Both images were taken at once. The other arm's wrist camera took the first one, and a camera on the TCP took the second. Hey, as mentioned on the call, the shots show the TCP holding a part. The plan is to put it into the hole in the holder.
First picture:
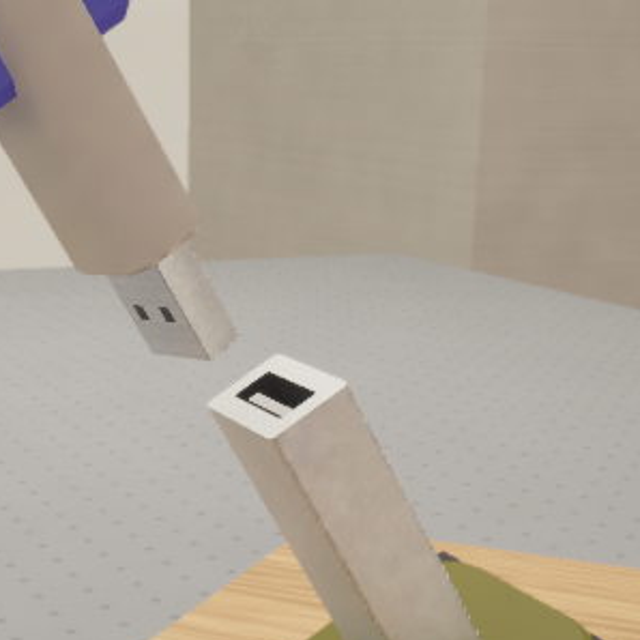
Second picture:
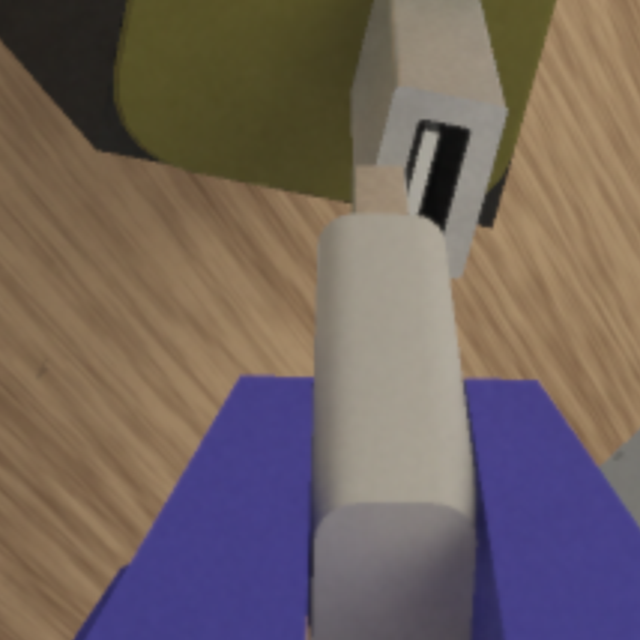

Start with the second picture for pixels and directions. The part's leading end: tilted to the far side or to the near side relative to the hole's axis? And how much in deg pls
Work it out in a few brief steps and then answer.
Leading end at (376, 228)
30 mm back along its center line: (385, 427)
If it were straight, that would be at (385, 427)
The difference has a component of 0.0 px to the far side
At about 12.49 px/mm, that's 0.0 / 12.49 = 0.0 mm
Its back end leans asin(0.0 / 30) = 0° that way
So: 0 deg
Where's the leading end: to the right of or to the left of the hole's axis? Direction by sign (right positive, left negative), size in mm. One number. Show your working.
Leading end at (376, 228), hole at (429, 184)
Gap along the axis ≈ 10.0 mm
Pushed straight in, it lands at (374, 178)
Its miss has a component of 54.4 px left
Scale that way ≈ 10.92 px/mm
Offset = 54.4 / 10.92 = 5.0 mm
So: -5.0
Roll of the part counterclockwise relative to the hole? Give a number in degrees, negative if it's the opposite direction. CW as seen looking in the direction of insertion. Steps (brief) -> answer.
Across its leading end, its midline runs from (350, 228) to (402, 229)
Matched to the hole, that would run from (350, 223) to (401, 233)
So it's rolled about 11° counterclockwise
So: +11
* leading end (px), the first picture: (195, 346)
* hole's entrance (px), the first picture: (274, 394)
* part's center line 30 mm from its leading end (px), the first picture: (48, 89)
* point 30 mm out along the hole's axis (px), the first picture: (139, 152)
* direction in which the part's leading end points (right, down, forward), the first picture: [0.46, 0.75, 0.47]
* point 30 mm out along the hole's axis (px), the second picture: (449, 357)
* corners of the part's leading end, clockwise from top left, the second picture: (352, 164), (405, 165), (400, 291), (348, 290)
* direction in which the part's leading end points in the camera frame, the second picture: [-0.04, -0.33, 0.94]
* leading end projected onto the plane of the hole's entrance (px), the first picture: (239, 421)
